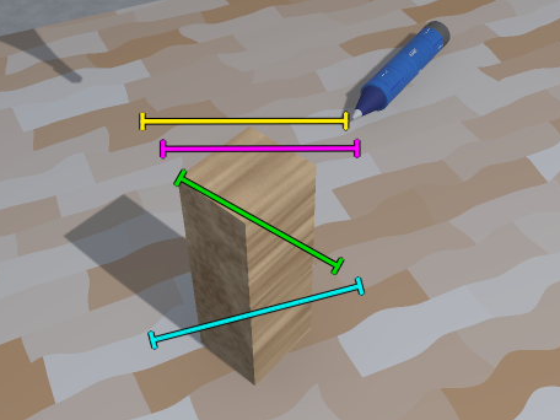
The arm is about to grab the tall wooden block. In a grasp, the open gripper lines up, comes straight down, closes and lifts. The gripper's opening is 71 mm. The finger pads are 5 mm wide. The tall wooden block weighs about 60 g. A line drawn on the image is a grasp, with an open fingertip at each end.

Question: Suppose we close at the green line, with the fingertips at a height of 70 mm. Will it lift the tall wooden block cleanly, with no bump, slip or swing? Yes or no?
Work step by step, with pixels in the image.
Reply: Open fingertips: (180, 177) and (337, 266)
Way in: clear.
The fingers overlap it by 25 mm from their tips.
Width at the pads: 30 mm
Once gripped, the pads press on it about 5° from head-on.
Weight: about 60 g
Center of mass: (252, 263), 2 mm horizontally from the middle of where it's gripped
The pads can hold that.
Answer: Yes
